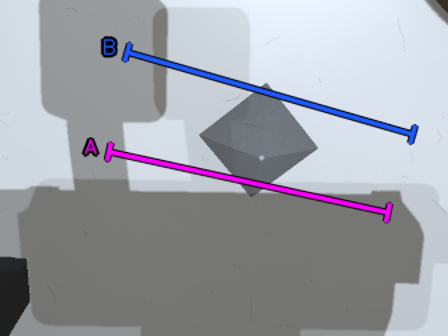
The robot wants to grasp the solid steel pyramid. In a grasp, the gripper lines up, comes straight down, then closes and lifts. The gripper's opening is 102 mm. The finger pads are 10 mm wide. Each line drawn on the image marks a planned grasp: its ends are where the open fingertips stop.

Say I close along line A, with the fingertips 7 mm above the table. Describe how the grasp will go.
It slips out as the fingers close.
